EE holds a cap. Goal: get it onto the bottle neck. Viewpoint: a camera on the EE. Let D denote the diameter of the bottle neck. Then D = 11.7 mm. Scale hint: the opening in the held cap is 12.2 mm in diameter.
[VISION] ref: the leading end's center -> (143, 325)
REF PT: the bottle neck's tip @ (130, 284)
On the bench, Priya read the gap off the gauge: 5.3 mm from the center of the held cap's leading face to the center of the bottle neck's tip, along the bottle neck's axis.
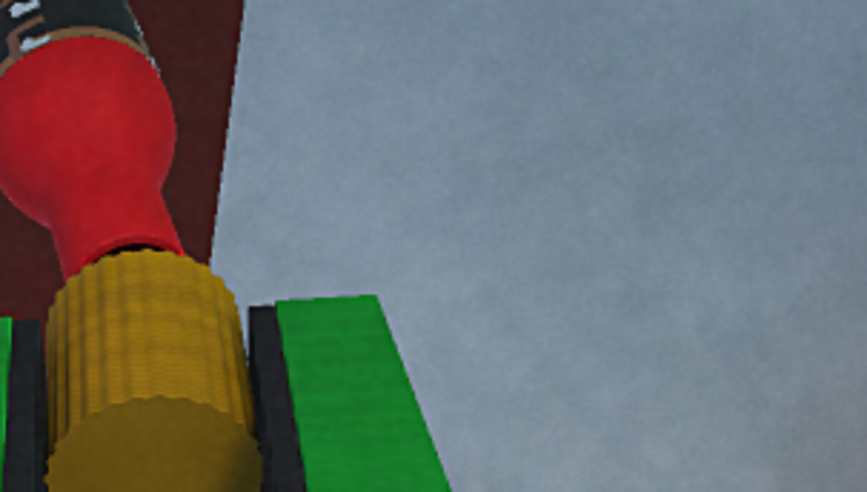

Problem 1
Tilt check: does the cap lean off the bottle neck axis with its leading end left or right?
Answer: Right

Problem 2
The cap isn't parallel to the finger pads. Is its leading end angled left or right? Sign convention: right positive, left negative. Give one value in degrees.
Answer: -1
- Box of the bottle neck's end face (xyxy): [69, 234, 189, 333]
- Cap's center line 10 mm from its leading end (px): (150, 414)
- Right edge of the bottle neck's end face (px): (188, 263)
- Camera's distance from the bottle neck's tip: 13.5 cm
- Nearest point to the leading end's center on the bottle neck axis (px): (143, 324)
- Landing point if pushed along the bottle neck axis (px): (130, 286)
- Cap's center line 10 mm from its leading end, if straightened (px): (170, 410)
